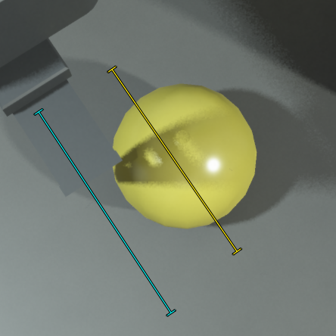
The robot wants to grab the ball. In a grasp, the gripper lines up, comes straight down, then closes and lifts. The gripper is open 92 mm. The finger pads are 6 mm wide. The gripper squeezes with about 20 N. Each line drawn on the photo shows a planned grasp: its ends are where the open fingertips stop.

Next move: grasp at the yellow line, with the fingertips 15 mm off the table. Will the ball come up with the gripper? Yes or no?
Yes
